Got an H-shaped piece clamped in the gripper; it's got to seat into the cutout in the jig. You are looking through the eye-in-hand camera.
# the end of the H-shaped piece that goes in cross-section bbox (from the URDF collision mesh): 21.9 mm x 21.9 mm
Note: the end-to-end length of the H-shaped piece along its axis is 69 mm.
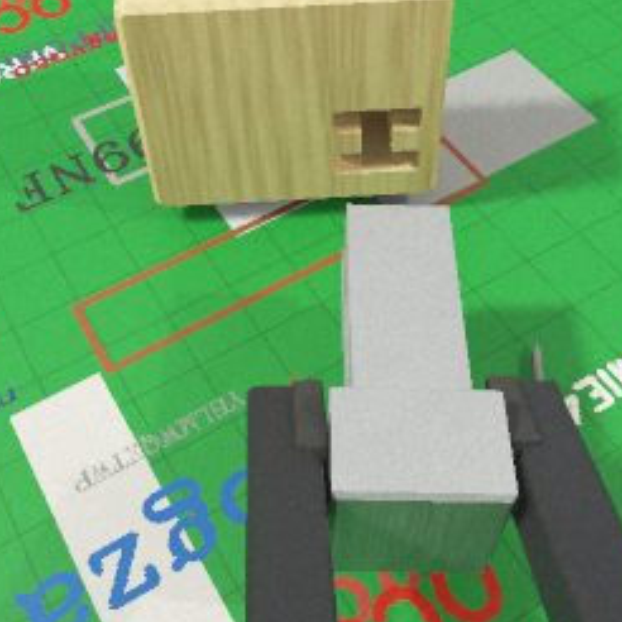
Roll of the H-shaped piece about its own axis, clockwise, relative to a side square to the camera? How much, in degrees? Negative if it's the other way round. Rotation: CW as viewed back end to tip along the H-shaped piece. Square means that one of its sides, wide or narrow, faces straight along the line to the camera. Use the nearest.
8
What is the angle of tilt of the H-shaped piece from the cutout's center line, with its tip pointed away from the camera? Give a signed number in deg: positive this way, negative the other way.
2
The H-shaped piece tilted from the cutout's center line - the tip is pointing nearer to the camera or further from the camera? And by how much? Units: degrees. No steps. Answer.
2° further
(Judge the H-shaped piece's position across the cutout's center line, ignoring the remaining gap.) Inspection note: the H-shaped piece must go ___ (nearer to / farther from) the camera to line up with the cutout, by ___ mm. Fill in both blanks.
Farther from, 6.7 mm
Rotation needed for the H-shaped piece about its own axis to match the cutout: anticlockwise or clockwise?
anticlockwise
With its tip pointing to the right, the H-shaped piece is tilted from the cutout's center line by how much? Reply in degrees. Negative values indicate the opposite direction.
2
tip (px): (393, 238)
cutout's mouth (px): (376, 142)
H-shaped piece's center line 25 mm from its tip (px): (399, 330)
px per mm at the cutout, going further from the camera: 2.8
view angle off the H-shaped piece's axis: 49°
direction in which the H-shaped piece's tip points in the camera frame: [0.00, -0.73, 0.68]
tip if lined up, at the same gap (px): (391, 257)
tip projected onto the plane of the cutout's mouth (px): (377, 122)
